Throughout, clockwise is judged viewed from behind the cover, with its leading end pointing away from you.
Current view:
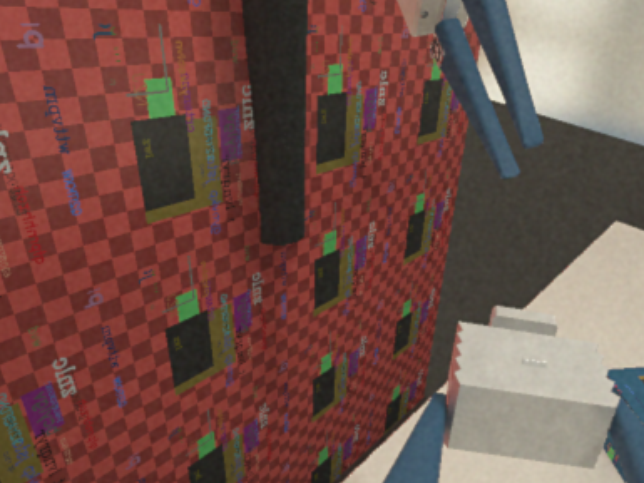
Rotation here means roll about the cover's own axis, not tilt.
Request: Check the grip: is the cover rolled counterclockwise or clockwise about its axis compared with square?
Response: Clockwise
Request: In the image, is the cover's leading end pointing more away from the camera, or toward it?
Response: Away
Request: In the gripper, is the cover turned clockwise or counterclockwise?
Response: Clockwise
